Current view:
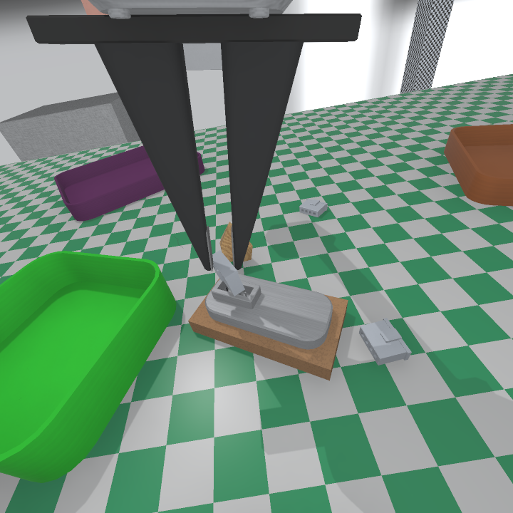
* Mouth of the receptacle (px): (235, 288)
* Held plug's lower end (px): (232, 282)
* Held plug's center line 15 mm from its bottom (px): (222, 264)
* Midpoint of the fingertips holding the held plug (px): (223, 267)
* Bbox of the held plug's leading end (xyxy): [219, 270, 245, 296]
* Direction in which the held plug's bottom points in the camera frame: [0.27, 0.70, 0.66]
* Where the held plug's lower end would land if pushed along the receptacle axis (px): (234, 290)
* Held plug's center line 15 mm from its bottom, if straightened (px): (226, 262)

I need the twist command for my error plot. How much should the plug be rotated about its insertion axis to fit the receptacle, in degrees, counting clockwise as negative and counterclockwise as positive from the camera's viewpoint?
35°

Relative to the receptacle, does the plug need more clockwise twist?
No.

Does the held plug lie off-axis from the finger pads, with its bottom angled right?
Yes

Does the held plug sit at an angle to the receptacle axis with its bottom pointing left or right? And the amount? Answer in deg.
Right, 8 degrees

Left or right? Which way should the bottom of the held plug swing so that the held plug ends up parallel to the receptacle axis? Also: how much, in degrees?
Left, 8 degrees

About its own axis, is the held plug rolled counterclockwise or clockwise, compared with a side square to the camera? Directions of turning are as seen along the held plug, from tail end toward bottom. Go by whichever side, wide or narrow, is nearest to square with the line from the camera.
Counterclockwise

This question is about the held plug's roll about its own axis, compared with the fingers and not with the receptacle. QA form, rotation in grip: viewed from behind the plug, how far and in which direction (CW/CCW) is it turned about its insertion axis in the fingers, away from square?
28° CCW
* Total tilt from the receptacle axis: 8 degrees
